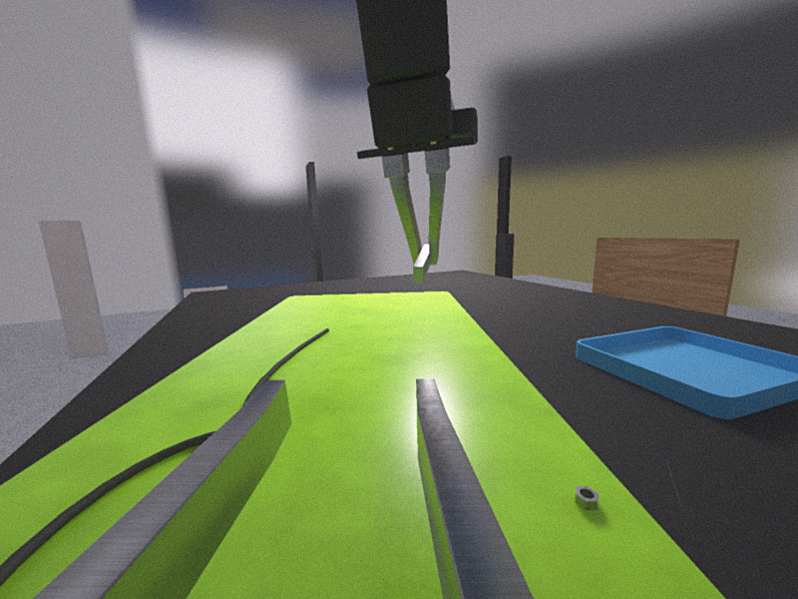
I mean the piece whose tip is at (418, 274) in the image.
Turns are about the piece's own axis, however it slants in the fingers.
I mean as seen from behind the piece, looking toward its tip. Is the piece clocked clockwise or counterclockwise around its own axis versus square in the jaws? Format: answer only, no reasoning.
counterclockwise
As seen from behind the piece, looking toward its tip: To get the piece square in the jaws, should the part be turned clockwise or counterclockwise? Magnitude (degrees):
clockwise, 5.5°
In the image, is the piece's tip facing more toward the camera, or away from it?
toward
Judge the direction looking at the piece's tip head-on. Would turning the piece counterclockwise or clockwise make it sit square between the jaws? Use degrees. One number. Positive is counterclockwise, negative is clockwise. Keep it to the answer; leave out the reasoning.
5.5
